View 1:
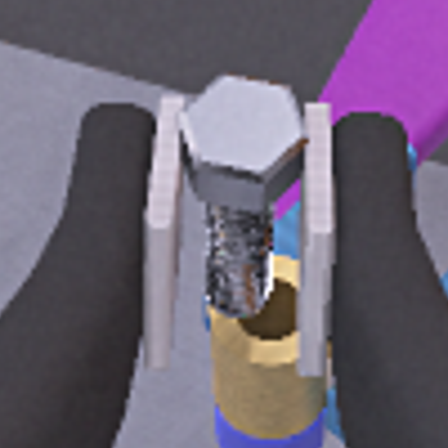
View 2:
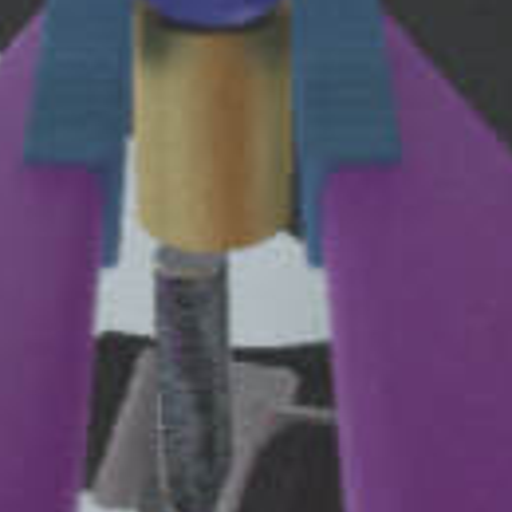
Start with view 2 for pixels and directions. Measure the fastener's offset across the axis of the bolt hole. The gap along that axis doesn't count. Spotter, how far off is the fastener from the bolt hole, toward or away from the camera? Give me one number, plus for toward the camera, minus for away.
-2.6 mm

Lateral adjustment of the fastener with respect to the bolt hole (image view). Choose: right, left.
Right
